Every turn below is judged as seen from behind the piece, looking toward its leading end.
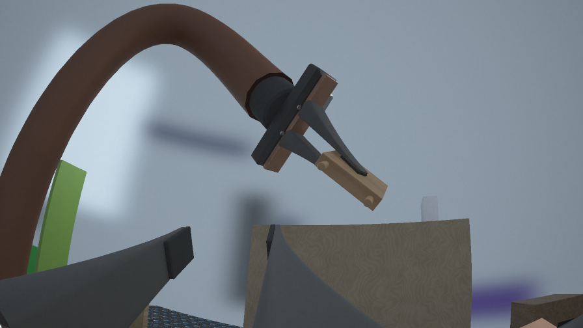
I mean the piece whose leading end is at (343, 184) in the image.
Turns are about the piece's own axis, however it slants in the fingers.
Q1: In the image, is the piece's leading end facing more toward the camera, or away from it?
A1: Toward

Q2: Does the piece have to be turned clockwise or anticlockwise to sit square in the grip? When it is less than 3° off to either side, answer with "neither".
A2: neither
